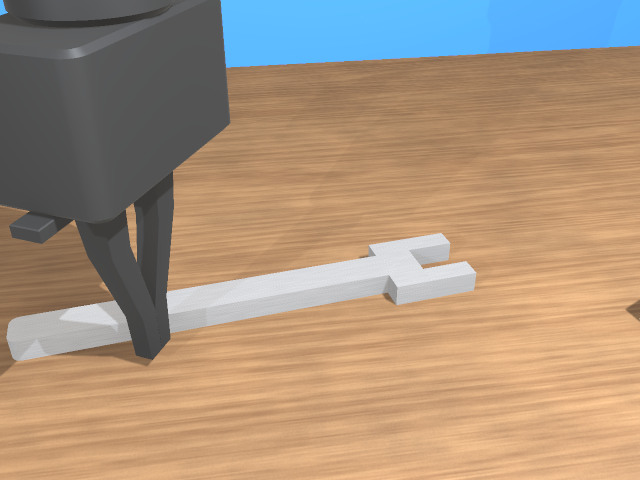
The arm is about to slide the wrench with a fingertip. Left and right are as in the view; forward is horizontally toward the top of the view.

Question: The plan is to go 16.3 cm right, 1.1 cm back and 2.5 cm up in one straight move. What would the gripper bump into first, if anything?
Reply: Nothing
